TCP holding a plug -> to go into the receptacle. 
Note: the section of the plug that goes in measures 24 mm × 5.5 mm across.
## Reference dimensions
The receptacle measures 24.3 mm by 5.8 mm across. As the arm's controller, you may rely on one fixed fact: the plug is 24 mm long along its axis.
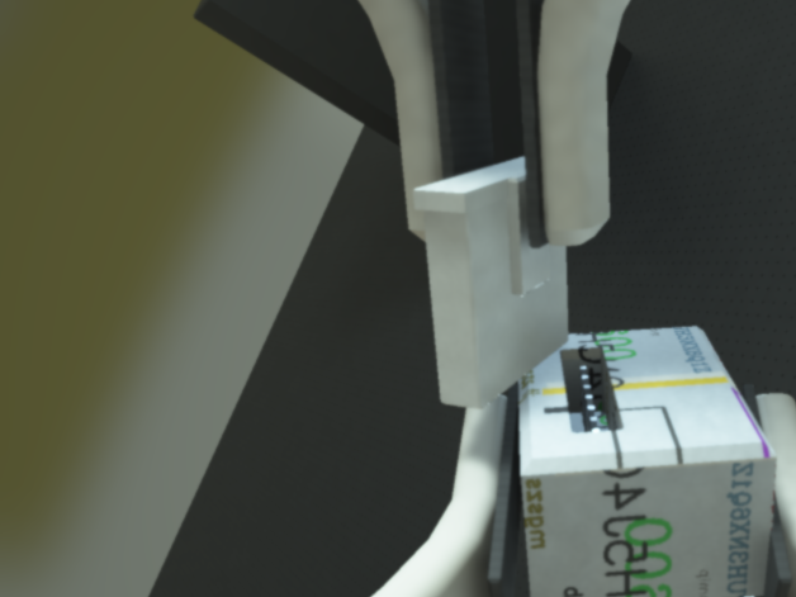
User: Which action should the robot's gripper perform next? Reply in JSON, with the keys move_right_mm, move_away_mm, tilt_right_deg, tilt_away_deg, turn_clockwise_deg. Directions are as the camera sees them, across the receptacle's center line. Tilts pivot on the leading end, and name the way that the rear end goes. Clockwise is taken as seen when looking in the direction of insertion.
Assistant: {"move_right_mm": 9.5, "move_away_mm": -3.9, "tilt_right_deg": -1, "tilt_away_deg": -2, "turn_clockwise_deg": -28}

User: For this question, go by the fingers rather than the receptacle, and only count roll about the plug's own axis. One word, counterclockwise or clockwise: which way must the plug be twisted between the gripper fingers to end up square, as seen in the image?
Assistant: counterclockwise

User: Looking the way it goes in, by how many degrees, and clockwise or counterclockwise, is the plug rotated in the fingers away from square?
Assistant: It's rotated 10.1° clockwise away from square.

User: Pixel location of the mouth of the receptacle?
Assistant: (588, 385)

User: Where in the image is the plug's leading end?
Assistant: (510, 370)

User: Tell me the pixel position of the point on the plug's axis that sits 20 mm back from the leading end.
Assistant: (501, 208)

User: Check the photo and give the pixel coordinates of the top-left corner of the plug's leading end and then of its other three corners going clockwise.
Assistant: (439, 404), (533, 337), (569, 342), (481, 411)

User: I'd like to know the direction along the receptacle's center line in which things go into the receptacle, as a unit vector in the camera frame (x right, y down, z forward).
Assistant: [0.03, 0.91, 0.42]

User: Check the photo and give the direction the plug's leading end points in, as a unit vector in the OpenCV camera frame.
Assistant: [0.01, 0.92, 0.39]

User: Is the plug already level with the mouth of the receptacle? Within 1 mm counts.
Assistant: yes

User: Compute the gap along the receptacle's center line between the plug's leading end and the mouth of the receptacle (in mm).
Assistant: 0.9 mm

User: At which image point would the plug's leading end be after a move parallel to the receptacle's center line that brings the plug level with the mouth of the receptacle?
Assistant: (510, 377)
